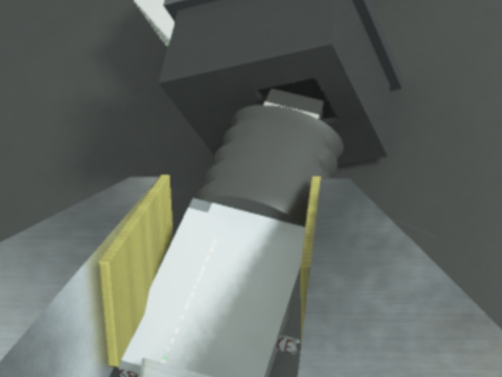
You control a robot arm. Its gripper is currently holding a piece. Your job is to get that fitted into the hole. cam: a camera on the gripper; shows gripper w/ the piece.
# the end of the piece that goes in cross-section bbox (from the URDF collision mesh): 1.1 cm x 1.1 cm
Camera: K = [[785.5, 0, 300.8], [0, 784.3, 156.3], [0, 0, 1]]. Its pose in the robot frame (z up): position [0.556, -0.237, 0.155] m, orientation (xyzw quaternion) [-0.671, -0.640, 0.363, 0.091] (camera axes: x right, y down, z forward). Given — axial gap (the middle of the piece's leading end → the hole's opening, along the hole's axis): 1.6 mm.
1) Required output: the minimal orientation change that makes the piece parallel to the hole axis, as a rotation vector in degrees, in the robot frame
[0, 9, 7]

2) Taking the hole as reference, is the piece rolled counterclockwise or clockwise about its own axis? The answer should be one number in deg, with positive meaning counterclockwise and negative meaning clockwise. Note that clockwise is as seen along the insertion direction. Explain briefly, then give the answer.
Across its tip, its midline runs from (271, 107) to (320, 119)
Matched to the hole, that would run from (273, 115) to (318, 110)
So it's rolled about 25° clockwise
=> -25

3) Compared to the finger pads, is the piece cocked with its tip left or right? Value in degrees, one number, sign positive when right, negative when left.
13

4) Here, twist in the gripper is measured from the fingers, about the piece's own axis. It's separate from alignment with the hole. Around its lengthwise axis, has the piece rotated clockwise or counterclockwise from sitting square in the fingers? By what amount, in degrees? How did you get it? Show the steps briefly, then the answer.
Across its tip, its midline runs from (271, 107) to (320, 119)
Square in the fingers, that would run from (271, 109) to (320, 117)
So it's rolled about 7° clockwise
=> Clockwise, 7°

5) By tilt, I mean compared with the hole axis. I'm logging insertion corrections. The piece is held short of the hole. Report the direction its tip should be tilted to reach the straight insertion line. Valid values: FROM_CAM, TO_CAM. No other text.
TO_CAM

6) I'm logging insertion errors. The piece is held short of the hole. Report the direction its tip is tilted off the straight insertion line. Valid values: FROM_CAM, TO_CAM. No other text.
FROM_CAM

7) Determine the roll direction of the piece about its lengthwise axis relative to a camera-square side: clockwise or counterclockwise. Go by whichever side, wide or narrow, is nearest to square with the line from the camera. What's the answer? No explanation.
Counterclockwise

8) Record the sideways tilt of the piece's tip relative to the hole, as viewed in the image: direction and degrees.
Right, 11°

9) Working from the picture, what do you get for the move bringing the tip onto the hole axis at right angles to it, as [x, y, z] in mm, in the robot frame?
[0.0, 0.3, 0.4]
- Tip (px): (295, 113)
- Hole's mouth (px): (297, 105)
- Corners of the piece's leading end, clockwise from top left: (272, 88), (322, 100), (317, 136), (270, 124)
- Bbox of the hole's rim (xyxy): [257, 80, 335, 129]
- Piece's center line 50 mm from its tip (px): (215, 315)
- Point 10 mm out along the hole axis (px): (292, 143)
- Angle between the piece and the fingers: 32°
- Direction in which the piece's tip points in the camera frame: [0.26, -0.70, 0.66]
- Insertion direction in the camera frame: [0.08, -0.79, 0.60]
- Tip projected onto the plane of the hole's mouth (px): (296, 107)
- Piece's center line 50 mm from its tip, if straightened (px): (269, 338)
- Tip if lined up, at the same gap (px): (296, 111)
